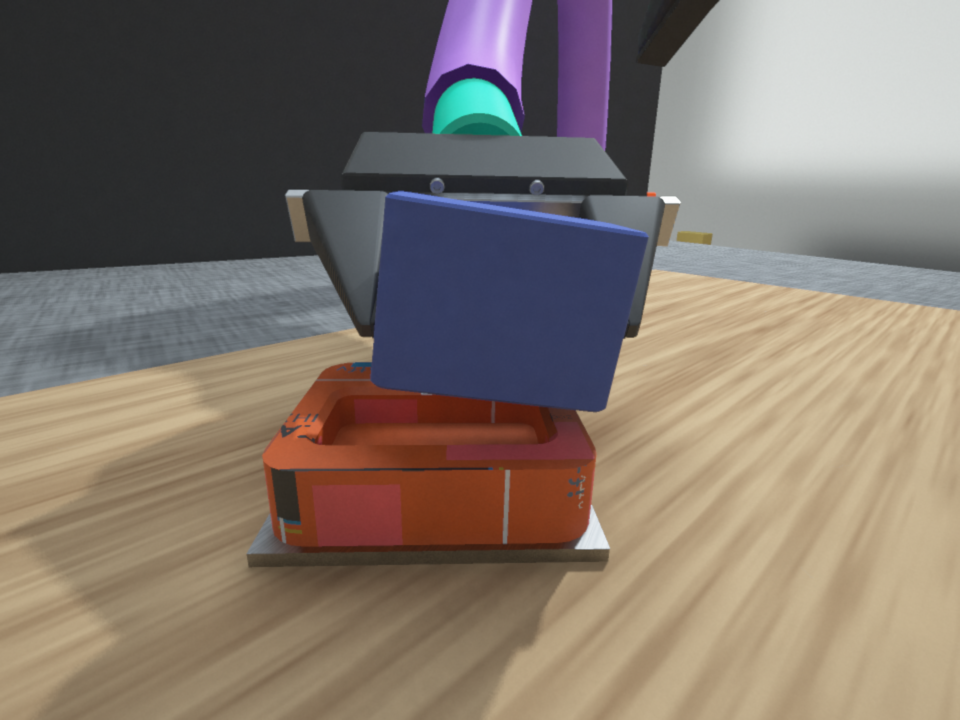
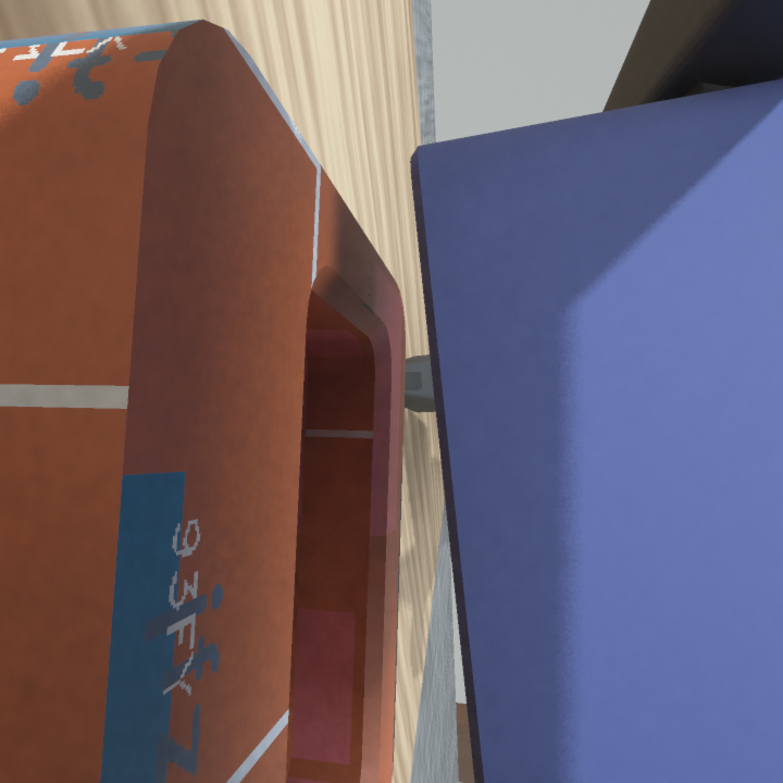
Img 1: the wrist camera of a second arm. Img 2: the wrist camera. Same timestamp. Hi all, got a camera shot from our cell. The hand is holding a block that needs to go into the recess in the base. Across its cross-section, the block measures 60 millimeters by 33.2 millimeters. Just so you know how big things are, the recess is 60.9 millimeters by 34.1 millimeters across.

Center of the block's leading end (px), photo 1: (487, 377)
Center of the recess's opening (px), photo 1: (435, 411)
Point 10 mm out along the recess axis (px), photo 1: (435, 378)
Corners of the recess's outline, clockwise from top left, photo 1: (339, 388), (534, 388), (553, 440), (309, 441)
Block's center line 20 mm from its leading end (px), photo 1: (498, 306)
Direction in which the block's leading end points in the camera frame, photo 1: [-0.15, 0.94, 0.32]
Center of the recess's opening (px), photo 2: (351, 592)
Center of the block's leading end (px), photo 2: (455, 464)
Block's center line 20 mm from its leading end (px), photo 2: (647, 446)
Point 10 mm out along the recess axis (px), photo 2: (443, 600)
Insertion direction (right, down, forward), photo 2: [-0.98, -0.01, 0.19]
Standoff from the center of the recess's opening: 10.9 mm
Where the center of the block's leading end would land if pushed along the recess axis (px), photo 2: (359, 460)
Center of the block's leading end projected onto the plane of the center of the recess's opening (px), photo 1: (486, 413)
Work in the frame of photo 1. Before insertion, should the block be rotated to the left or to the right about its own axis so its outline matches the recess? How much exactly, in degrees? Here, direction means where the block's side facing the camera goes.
Left, 1 deg
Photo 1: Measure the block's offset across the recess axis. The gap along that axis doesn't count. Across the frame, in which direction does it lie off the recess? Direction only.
right
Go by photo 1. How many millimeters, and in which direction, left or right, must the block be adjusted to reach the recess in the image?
14.3 mm, left
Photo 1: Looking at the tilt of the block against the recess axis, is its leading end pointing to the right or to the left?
Left
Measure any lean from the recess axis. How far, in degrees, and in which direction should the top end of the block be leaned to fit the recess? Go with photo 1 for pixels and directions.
7° to the left
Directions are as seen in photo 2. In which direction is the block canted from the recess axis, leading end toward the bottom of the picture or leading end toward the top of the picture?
Down
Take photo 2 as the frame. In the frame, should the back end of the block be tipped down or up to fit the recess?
down
